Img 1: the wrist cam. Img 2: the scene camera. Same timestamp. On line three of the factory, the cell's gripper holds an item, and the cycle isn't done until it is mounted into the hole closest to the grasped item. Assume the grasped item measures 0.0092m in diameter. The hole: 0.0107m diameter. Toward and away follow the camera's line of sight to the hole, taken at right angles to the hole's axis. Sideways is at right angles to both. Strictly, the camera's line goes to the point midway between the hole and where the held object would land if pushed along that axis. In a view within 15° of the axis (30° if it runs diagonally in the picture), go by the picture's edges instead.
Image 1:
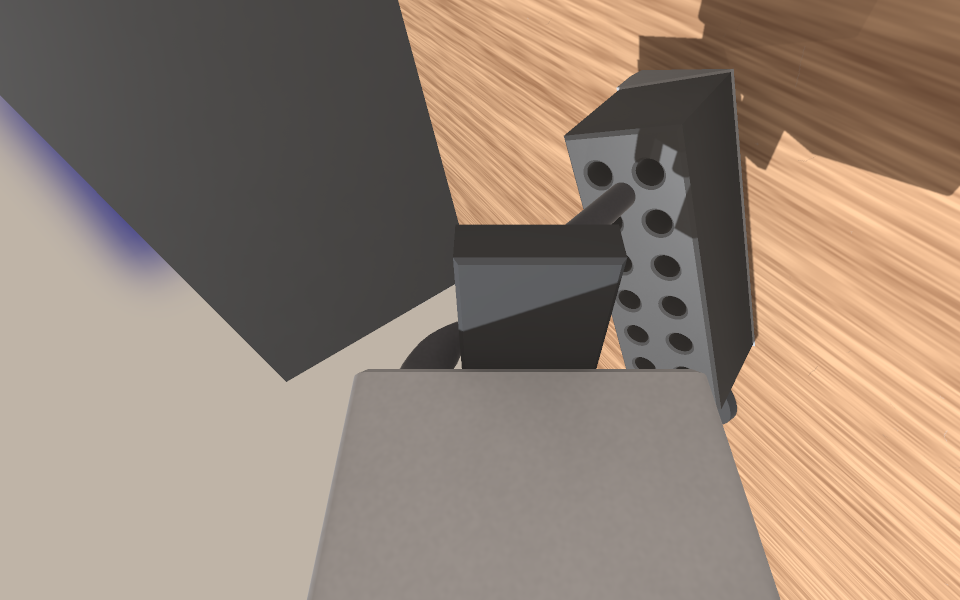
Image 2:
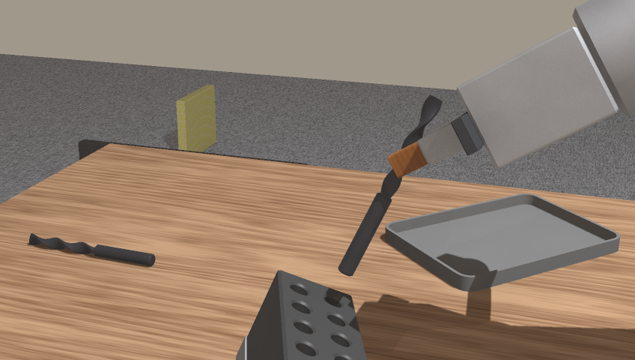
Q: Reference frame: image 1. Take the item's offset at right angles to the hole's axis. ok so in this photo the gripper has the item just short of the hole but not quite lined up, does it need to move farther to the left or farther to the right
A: farther to the right
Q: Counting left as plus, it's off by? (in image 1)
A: 1.5 mm
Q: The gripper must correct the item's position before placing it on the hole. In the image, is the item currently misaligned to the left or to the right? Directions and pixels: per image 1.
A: To the left
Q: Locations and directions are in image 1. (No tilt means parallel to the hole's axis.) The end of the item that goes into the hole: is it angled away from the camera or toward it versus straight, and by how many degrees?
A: Away from the camera, 9°
